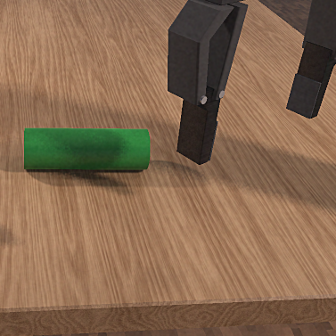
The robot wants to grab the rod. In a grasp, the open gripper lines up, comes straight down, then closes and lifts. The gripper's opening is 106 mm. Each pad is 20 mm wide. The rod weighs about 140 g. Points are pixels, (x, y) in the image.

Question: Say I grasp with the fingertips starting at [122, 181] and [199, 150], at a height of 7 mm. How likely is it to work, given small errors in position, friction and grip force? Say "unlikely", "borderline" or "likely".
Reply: unlikely
